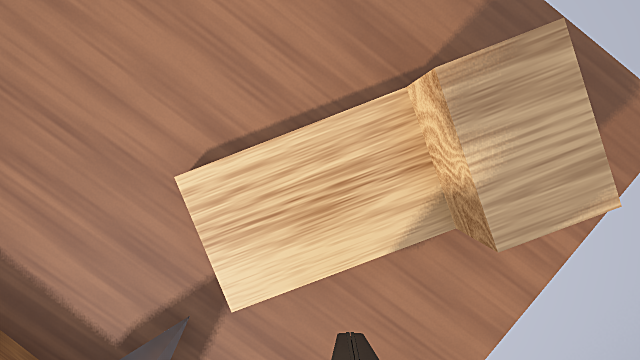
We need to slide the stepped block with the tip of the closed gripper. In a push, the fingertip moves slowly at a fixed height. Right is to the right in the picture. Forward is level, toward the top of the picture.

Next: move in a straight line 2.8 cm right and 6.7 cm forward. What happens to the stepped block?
It slides along with almost no turn.
